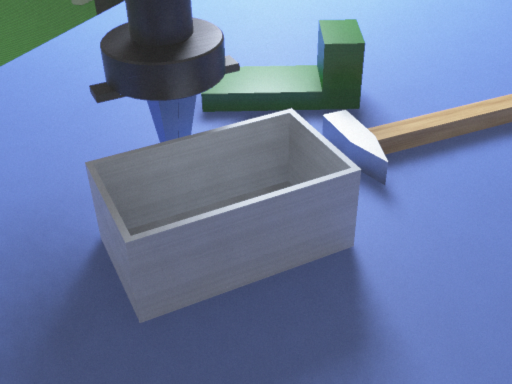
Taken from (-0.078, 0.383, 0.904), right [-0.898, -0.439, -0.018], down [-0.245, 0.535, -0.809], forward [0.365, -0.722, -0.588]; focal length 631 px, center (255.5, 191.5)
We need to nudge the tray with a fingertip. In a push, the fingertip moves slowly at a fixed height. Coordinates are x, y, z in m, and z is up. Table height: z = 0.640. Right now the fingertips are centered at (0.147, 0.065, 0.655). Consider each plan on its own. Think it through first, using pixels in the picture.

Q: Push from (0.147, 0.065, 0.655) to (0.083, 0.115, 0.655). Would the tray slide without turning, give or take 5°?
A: Center of mass: (223, 213)
Path: (175, 158) to (221, 221)
Looking along the push, its line passes 0.001 m right of the center of mass.
That leaves almost no lever to turn it.
Answer: Yes.

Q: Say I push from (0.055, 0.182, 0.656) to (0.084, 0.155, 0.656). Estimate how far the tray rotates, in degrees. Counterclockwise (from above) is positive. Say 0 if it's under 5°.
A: Center of mass: (223, 213)
Path: (206, 304) to (186, 257)
Looking along the push, its line passes 0.031 m left of the center of mass.
Pushing on the left turns it clockwise.
Answer: -17

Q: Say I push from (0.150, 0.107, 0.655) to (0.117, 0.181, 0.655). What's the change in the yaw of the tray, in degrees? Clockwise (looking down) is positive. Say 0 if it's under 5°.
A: Center of mass: (223, 213)
Path: (139, 188) to (113, 271)
Looking along the push, its line passes 0.060 m right of the center of mass.
Pushing on the right turns it counterclockwise.
Answer: -38

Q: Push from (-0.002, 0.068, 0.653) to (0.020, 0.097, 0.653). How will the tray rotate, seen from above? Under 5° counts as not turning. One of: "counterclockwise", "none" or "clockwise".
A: Center of mass: (223, 213)
Path: (373, 217) to (324, 234)
Looking along the push, its line passes 0.036 m left of the center of mass.
Pushing on the left turns it clockwise.
Answer: clockwise
